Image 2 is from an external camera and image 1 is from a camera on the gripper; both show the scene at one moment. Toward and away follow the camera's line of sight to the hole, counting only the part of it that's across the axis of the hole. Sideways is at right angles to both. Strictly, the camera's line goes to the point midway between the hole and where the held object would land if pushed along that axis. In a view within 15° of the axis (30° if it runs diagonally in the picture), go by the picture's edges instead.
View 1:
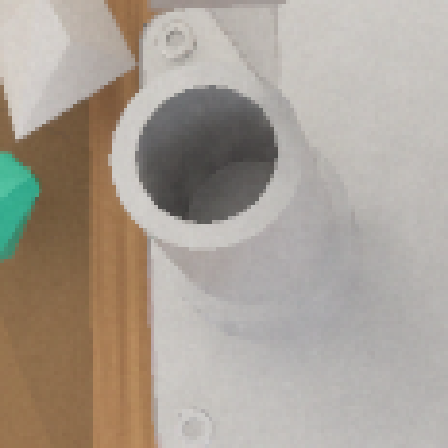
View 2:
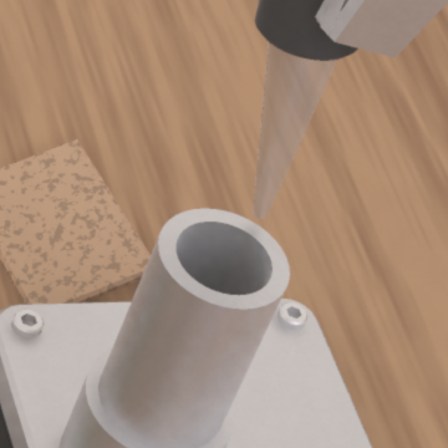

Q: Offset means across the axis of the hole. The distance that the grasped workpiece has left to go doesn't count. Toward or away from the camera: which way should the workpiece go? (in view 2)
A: Toward the camera
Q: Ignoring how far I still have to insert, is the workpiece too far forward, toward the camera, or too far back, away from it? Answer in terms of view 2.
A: It's too far back.
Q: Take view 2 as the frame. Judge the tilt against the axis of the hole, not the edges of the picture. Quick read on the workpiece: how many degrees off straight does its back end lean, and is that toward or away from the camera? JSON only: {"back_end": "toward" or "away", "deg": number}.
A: {"back_end": "away", "deg": 9}
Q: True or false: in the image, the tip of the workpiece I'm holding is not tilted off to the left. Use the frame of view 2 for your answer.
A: True
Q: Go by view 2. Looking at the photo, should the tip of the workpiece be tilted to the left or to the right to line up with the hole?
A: To the left.
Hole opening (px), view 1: (205, 153)
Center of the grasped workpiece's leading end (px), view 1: (270, 79)
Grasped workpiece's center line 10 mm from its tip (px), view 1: (252, 28)
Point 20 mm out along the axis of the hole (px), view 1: (169, 97)
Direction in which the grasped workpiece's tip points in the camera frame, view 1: [0.30, 0.45, 0.84]
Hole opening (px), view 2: (224, 257)
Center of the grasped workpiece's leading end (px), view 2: (259, 214)
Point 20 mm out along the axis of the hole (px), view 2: (268, 158)
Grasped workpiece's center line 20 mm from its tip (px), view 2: (290, 98)
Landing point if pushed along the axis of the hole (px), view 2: (255, 224)
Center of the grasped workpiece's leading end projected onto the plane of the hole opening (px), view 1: (272, 85)
